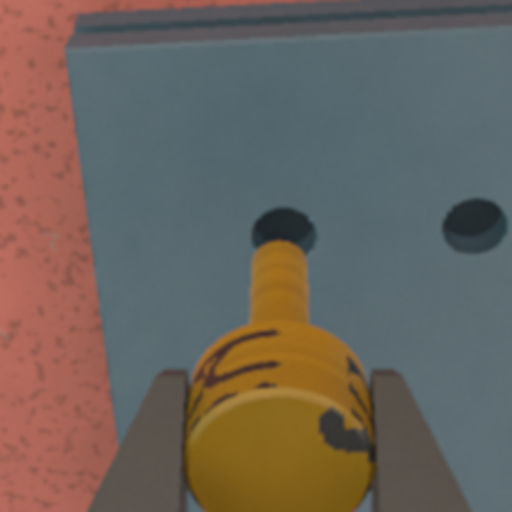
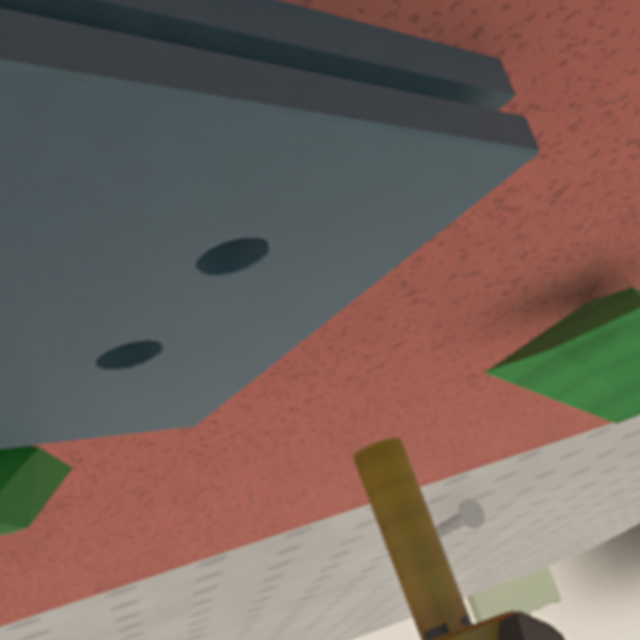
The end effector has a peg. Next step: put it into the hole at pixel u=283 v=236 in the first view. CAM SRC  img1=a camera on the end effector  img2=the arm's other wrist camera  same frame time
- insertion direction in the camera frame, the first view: [0.00, -0.43, 0.90]
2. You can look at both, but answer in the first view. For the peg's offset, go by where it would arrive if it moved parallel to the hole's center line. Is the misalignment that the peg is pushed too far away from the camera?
No
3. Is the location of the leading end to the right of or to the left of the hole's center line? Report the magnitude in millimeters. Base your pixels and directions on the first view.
left, 0.5 mm
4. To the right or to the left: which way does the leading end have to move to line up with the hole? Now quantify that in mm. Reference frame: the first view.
right, 0.5 mm
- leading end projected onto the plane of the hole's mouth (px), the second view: [305, 259]
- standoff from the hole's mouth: 22.4 mm
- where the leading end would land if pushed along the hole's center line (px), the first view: [279, 164]
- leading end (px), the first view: [279, 265]
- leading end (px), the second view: [376, 448]
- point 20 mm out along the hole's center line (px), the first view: [284, 332]
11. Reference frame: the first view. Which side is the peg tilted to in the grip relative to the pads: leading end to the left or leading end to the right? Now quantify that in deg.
0°
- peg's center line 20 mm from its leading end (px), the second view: [445, 628]
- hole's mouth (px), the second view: [233, 257]
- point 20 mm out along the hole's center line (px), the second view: [299, 436]
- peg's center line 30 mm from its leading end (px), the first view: [279, 462]
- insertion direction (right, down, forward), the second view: [-0.36, -0.91, 0.18]
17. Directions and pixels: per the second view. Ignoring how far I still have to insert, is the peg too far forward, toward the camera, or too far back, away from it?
It's too far back.
